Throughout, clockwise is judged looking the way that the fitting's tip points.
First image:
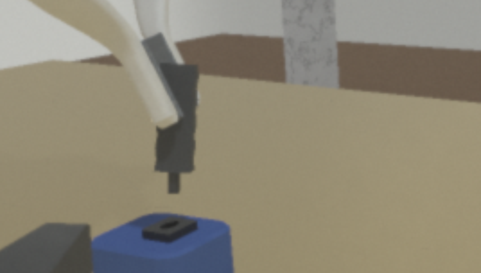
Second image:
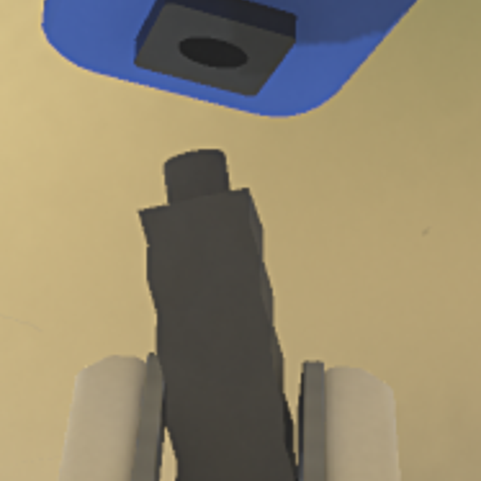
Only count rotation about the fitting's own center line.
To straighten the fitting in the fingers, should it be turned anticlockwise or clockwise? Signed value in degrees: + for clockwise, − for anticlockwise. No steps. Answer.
9.7
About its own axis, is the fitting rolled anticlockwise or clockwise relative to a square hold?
anticlockwise
